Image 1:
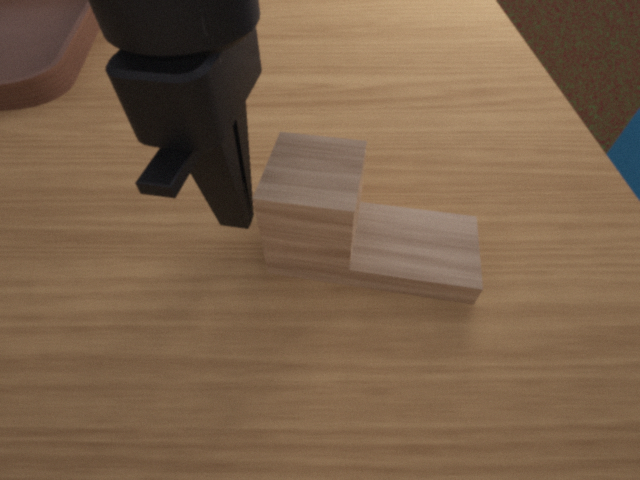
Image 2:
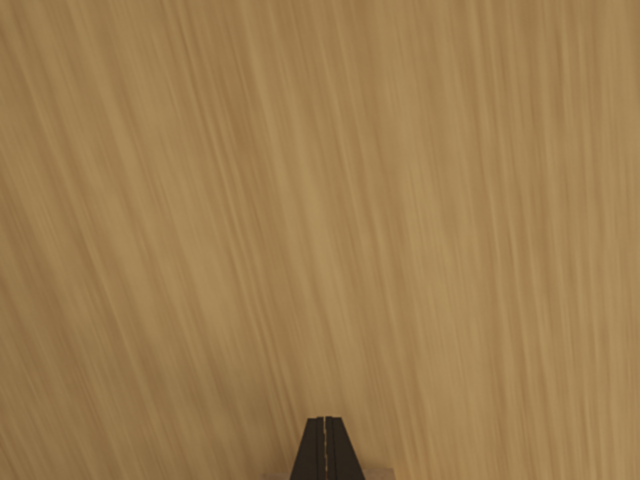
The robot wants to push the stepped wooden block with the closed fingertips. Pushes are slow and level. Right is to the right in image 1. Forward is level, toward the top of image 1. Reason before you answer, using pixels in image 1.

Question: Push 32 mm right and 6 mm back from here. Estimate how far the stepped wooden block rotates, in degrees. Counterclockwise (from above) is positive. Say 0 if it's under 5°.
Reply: Center of mass: (342, 221)
Path: (237, 221) to (296, 229)
The line of the push goes through the center of mass.
That leaves almost no lever to turn it.
Answer: 0
